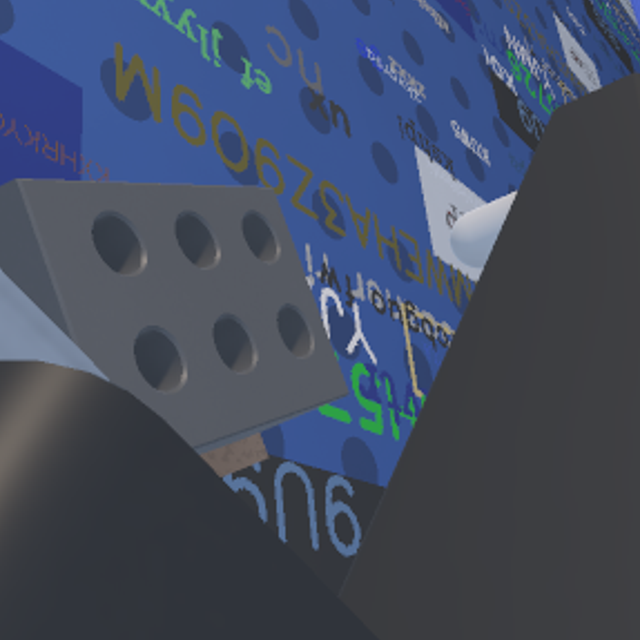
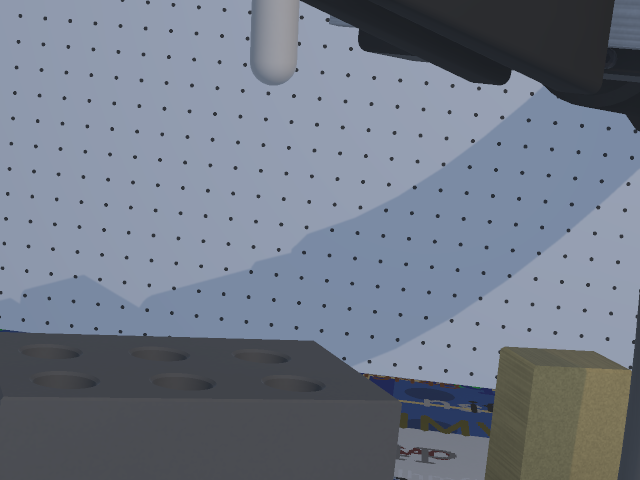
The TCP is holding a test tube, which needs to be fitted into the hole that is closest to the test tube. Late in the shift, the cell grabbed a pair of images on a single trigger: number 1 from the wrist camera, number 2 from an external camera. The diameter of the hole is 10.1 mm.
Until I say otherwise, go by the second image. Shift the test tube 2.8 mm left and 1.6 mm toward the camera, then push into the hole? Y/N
No. That move goes the wrong way. Swing the test tube's rear end 3 deg right, pivoting on its tip. Shift the test tube 2.8 mm right and 1.6 mm toward the camera. Then guide it straight in.
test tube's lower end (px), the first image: [454, 250]
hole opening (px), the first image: [161, 359]
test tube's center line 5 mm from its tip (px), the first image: [484, 237]
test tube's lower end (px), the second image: [272, 85]
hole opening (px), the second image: [261, 356]
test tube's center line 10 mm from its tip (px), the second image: [274, 29]
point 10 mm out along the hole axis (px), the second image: [266, 303]
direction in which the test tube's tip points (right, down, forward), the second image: [-0.04, 0.99, 0.15]
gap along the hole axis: 49.8 mm
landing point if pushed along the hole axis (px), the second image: [246, 352]
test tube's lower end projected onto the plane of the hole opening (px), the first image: [175, 371]
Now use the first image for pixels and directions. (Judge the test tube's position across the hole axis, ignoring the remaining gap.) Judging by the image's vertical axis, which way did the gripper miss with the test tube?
Down
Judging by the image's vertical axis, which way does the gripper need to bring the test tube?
Up
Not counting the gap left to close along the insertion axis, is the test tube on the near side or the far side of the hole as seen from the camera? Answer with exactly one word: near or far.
far
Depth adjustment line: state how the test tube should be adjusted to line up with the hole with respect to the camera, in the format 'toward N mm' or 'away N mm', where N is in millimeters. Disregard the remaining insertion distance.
toward 1.9 mm
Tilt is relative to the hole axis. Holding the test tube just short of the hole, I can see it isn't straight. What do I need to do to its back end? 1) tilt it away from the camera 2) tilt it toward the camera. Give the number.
2
